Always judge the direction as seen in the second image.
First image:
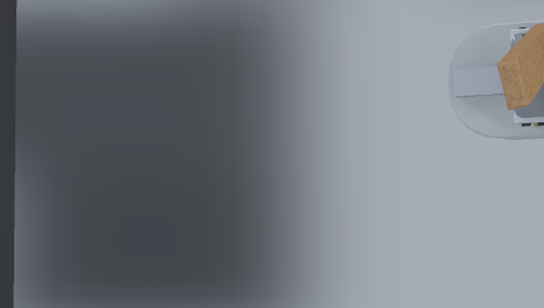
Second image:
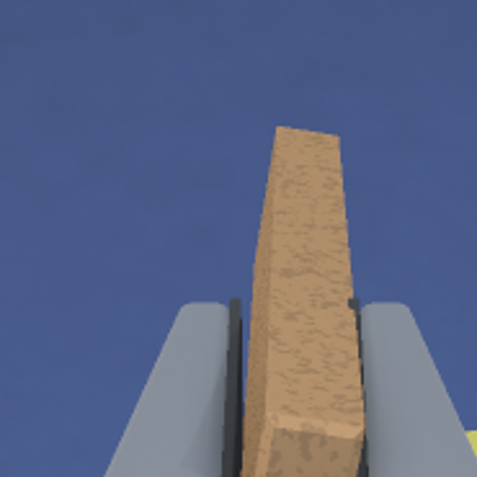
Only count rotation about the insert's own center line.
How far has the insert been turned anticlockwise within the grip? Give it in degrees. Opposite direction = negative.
-9
